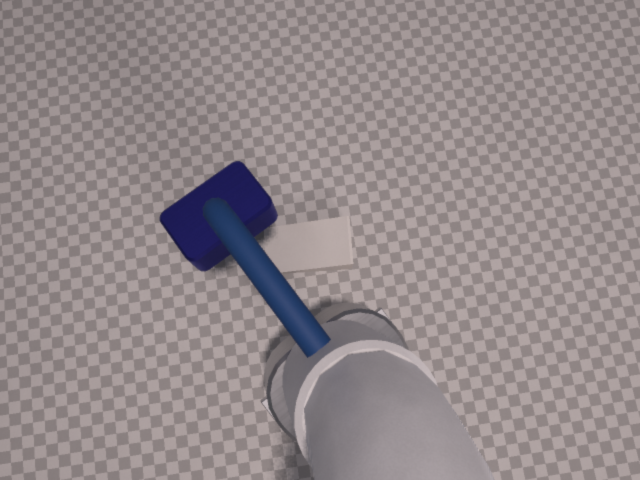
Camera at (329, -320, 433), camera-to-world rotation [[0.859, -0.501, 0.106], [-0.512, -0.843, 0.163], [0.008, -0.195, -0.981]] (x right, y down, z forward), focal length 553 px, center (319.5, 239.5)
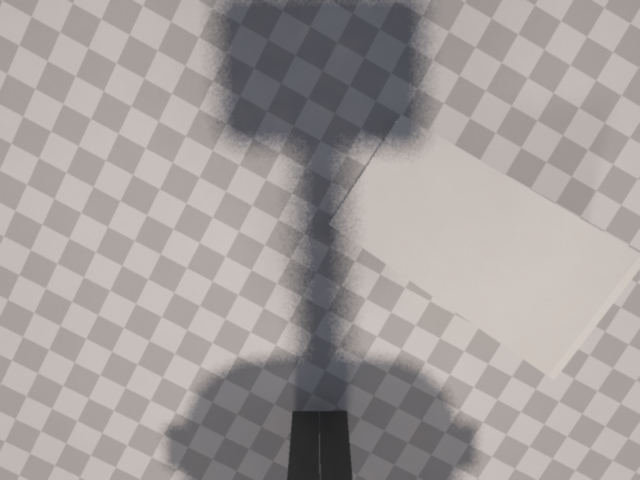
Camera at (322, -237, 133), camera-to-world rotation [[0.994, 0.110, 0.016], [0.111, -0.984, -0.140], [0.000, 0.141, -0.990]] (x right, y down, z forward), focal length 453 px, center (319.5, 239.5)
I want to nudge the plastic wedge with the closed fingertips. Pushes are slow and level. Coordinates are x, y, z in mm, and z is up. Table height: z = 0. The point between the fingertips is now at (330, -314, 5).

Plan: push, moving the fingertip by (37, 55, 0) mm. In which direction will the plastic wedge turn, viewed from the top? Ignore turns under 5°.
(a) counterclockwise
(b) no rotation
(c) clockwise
b

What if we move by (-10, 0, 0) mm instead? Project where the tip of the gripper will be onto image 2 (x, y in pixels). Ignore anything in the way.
(288, 428)
